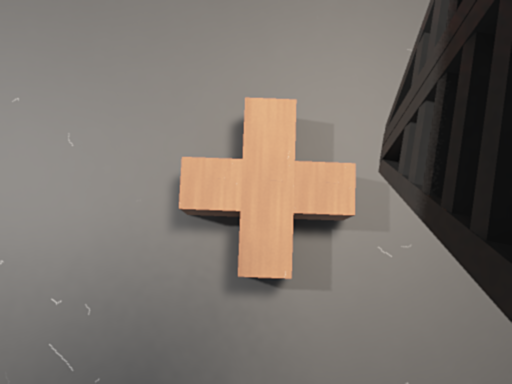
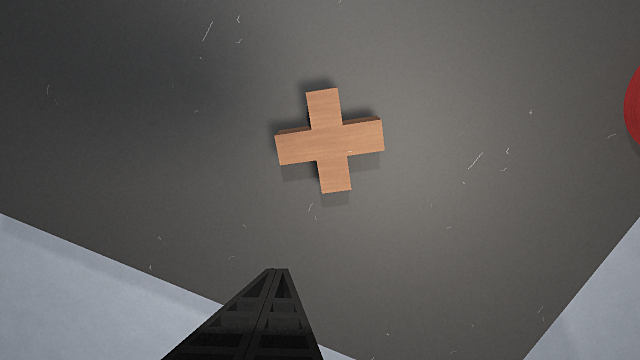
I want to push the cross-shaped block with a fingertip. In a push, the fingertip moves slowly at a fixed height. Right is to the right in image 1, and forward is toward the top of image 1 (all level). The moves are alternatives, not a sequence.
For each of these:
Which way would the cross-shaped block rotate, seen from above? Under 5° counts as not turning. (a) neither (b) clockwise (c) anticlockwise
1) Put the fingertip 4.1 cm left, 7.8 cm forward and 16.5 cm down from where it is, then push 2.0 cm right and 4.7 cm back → b
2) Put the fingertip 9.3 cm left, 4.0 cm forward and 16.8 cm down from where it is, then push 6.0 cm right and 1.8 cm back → a
